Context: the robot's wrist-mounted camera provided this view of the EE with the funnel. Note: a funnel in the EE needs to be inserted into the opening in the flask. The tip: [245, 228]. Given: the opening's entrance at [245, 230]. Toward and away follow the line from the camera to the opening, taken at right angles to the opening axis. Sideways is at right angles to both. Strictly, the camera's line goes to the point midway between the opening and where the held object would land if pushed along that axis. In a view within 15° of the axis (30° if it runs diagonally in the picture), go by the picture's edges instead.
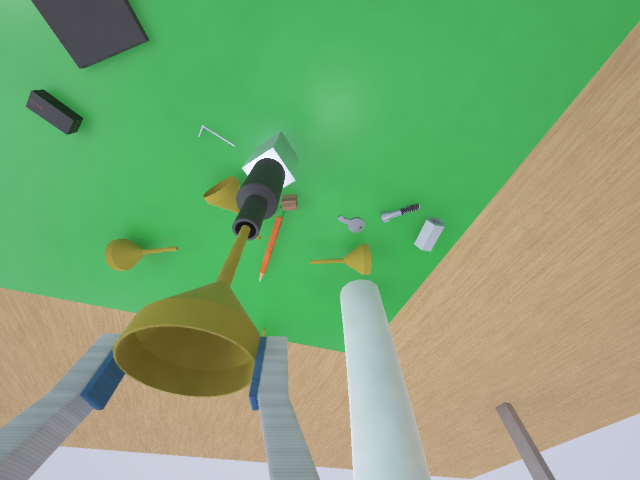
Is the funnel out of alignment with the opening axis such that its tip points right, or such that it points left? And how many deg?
0°

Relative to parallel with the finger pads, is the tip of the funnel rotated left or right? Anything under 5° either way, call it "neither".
neither
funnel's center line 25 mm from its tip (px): [235, 253]
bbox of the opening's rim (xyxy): [235, 221, 256, 238]
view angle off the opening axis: 36°
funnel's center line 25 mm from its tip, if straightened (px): [235, 253]
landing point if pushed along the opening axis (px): [246, 226]
